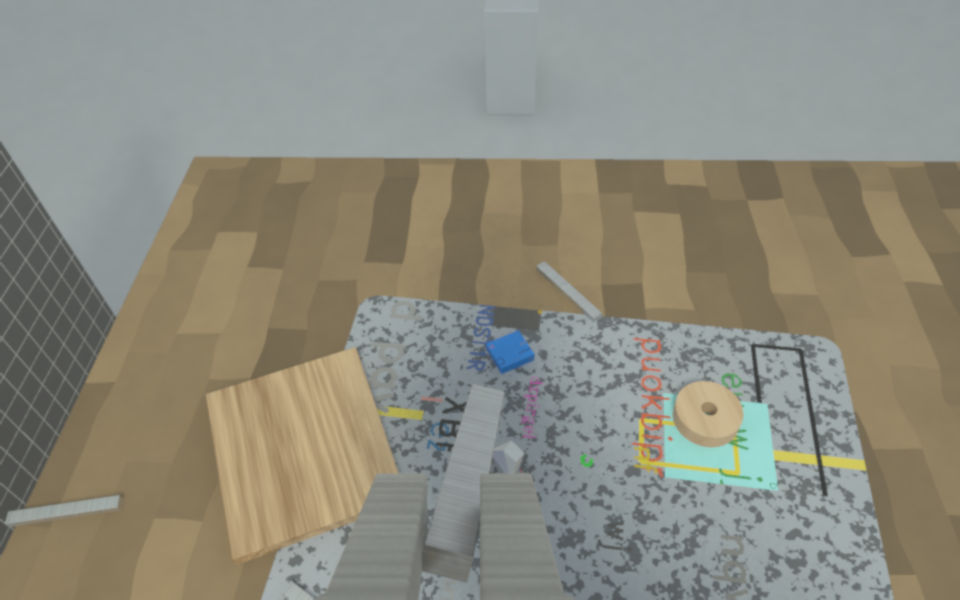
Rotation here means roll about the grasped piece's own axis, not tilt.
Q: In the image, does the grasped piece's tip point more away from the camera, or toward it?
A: Away

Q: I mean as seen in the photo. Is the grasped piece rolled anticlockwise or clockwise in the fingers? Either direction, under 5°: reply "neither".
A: Clockwise

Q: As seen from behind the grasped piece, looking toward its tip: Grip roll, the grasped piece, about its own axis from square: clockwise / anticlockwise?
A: Clockwise
